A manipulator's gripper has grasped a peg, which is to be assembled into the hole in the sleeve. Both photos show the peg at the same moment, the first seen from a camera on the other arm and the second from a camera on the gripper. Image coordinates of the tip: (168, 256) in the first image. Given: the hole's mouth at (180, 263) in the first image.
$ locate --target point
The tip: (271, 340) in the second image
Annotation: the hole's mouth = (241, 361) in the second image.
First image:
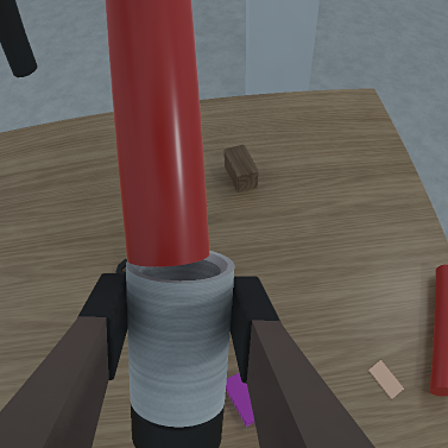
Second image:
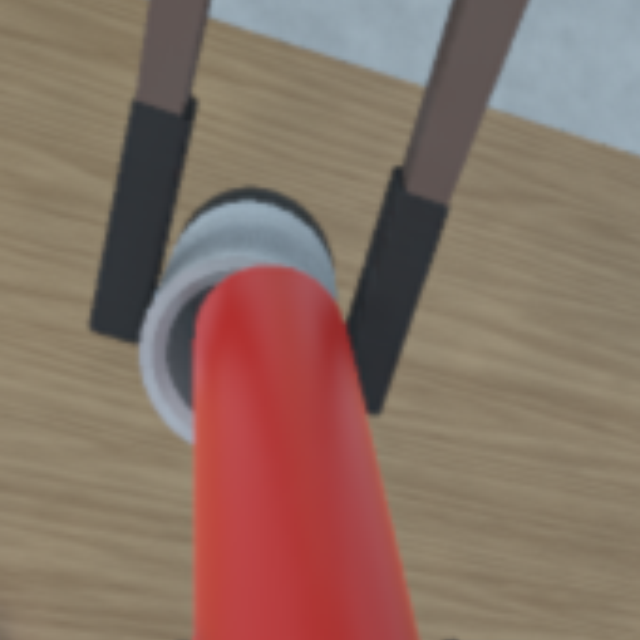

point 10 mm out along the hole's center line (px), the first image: (180, 231)
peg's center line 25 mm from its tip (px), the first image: (161, 168)
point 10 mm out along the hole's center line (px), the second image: (239, 379)
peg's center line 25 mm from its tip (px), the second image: (278, 407)
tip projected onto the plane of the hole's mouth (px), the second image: (271, 334)
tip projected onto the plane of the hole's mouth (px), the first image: (168, 269)
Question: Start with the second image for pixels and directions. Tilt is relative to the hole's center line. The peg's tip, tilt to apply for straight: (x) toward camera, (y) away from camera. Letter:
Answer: y
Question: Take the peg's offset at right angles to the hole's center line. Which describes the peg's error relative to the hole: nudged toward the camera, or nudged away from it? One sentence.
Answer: It's nudged toward the camera.
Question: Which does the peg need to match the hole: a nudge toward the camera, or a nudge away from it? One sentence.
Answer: It needs a nudge away from the camera.
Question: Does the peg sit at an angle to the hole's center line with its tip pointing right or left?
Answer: left
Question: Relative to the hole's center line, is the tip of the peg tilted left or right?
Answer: left
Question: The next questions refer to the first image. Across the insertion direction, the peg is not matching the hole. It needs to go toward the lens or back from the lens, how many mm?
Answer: Back from the lens, 5.6 mm.
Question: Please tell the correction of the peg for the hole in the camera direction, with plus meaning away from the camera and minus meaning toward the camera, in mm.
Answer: +5.6 mm
